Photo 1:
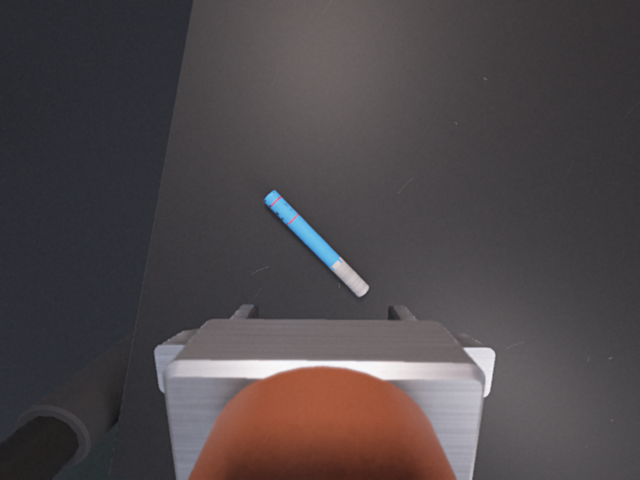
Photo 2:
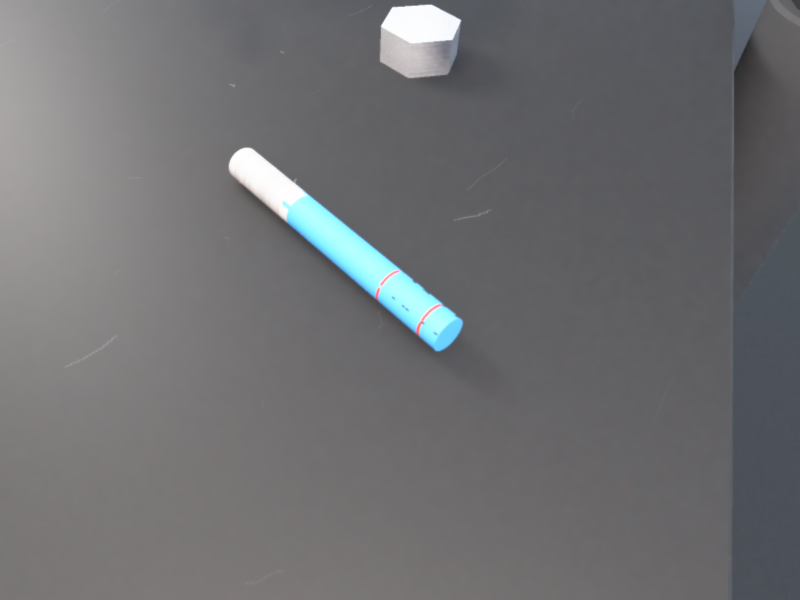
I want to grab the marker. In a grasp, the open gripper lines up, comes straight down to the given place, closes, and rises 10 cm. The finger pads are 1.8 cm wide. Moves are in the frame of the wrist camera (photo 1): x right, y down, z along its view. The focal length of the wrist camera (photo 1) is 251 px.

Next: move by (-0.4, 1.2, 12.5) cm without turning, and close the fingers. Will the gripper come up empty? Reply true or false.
true

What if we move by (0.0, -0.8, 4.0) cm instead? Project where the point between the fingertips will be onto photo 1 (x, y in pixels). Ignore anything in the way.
(322, 291)

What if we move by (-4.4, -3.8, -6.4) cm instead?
(196, 265)

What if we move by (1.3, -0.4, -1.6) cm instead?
(348, 321)

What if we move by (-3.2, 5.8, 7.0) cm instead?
(285, 360)
